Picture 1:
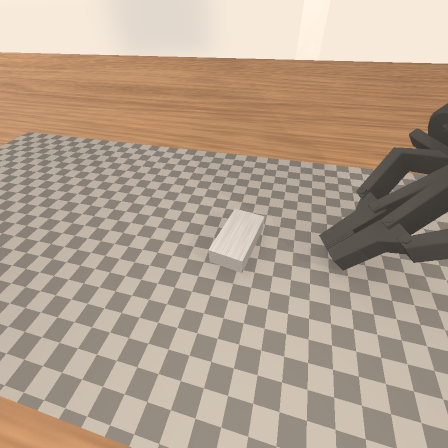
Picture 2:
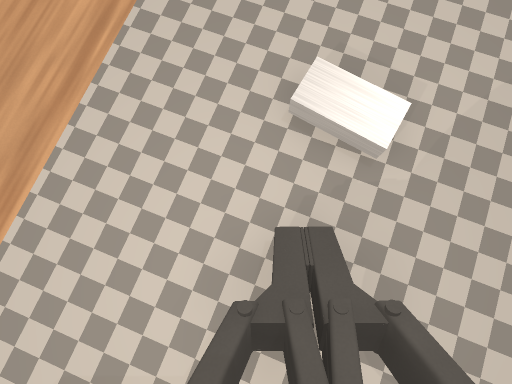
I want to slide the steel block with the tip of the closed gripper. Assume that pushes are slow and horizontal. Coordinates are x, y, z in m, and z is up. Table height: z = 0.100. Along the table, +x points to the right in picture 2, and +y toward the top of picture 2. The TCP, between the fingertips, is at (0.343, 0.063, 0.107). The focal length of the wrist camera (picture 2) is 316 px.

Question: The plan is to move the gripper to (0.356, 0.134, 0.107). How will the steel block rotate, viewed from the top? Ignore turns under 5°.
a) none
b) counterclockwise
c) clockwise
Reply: c
